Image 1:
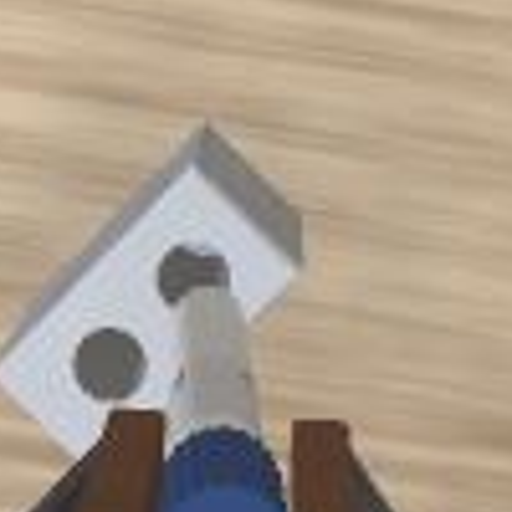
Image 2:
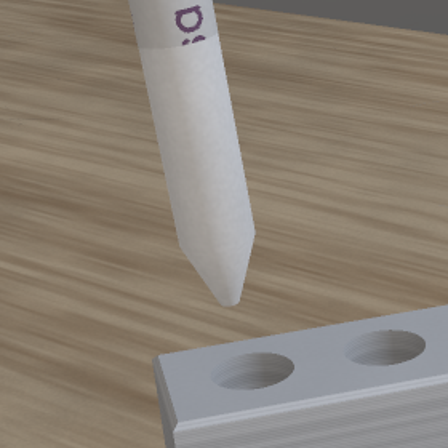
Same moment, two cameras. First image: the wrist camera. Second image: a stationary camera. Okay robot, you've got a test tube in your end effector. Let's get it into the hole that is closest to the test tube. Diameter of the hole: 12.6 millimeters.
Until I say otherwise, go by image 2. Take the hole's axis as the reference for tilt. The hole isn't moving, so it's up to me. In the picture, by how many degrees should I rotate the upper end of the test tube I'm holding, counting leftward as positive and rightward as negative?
-3°

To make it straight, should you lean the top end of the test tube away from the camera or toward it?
toward

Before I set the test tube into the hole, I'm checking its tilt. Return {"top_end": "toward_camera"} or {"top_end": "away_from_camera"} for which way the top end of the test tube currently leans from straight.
{"top_end": "away_from_camera"}

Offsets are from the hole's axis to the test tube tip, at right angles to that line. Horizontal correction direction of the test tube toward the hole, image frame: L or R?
R

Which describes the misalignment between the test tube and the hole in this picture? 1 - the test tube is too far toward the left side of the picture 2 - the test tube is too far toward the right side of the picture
1

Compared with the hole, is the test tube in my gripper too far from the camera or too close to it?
It's too far from the camera.
